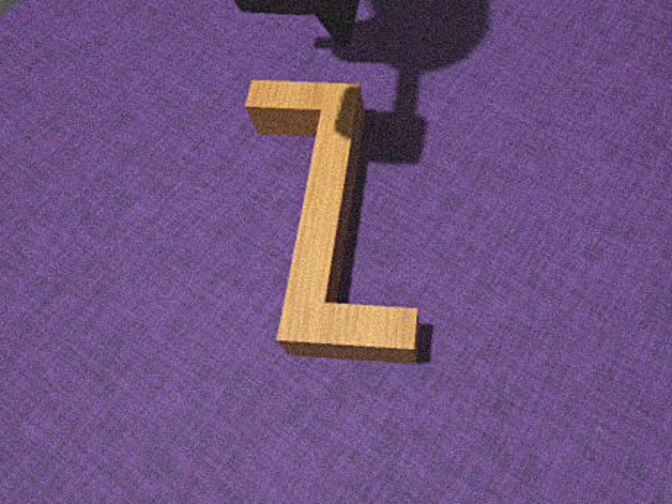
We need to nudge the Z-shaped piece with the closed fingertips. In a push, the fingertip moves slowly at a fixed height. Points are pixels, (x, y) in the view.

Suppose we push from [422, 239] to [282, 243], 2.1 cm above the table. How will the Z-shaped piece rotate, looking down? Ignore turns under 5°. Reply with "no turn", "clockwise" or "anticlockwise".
clockwise

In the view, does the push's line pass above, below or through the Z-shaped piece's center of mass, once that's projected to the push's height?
Below it

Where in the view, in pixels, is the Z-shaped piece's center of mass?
[327, 210]
